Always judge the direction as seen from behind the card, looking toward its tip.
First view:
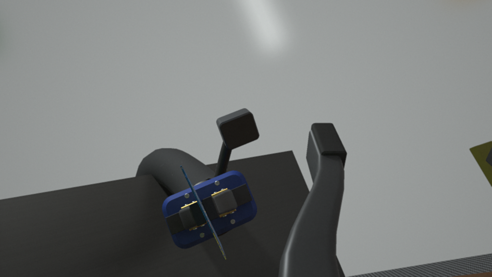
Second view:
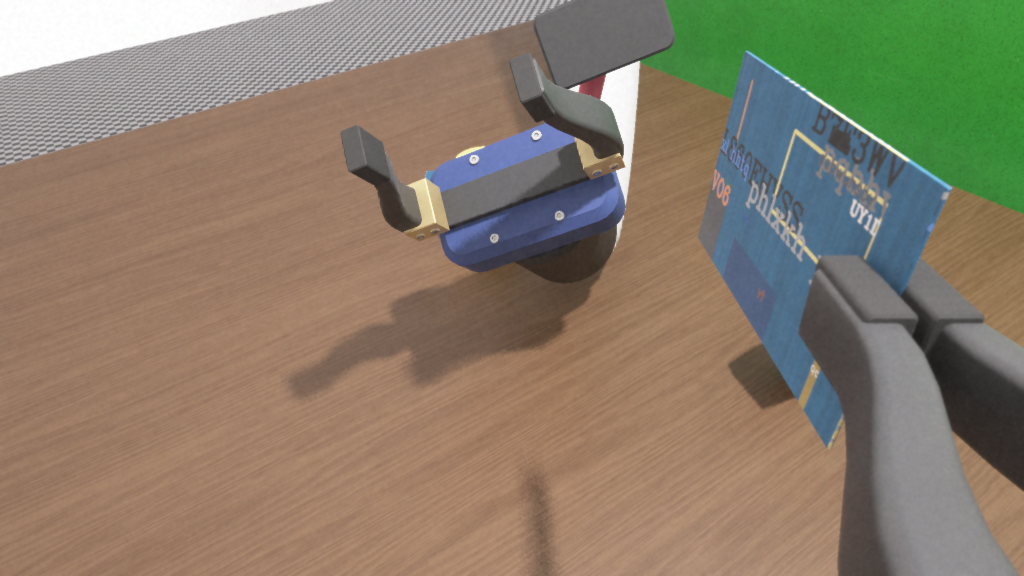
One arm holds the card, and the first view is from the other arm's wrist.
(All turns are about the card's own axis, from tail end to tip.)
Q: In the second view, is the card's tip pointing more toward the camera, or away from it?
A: away
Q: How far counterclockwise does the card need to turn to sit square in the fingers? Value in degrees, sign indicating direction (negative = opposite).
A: 4
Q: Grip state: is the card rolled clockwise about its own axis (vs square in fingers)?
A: yes
